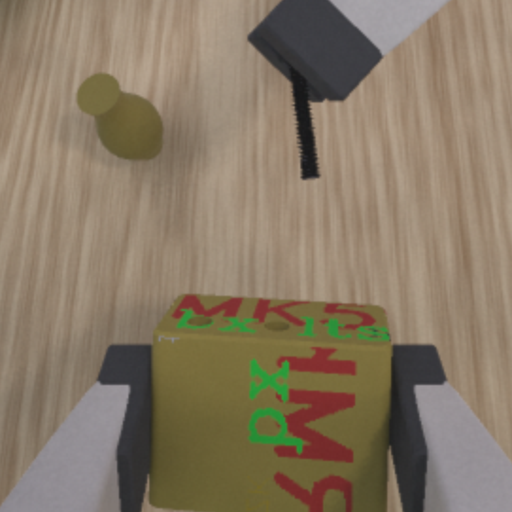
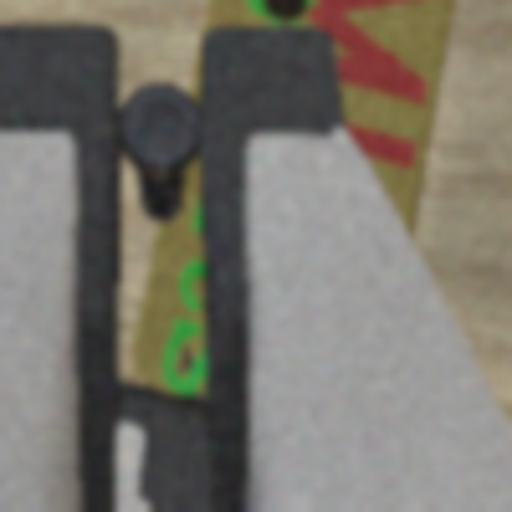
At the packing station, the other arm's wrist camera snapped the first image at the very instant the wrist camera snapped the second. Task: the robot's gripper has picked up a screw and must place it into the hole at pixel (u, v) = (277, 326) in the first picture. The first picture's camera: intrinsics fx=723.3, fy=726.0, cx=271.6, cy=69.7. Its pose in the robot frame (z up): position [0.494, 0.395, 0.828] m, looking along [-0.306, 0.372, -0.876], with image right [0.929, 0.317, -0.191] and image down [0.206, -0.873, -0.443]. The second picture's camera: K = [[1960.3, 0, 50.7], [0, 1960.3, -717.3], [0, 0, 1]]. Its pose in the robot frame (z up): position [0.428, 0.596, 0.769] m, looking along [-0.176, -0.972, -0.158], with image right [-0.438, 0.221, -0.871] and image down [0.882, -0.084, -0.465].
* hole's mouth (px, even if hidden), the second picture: [251, 155]

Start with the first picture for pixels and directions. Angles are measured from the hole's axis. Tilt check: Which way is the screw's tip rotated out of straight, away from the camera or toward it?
The tip is rotated 2.4° toward the camera.
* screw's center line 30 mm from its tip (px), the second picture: [160, 124]

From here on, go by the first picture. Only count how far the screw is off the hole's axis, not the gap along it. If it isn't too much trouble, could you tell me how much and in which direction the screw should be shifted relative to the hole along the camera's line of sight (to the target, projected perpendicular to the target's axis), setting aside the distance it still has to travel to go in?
5.8 mm away from the camera

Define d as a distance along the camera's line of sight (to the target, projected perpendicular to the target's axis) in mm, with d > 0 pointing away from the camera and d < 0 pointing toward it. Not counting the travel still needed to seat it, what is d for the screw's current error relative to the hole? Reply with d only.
-5.8
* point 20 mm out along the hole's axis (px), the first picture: [279, 224]
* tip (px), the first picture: [311, 178]
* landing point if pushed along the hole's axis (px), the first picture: [306, 338]
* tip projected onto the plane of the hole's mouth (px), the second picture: [182, 204]
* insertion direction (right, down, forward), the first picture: [-0.03, 1.00, 0.01]
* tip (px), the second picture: [161, 198]
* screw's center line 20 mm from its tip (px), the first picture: [297, 72]

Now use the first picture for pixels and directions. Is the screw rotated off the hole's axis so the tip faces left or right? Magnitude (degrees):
right, 8.7°
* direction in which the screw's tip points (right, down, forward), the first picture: [0.12, 0.99, -0.03]
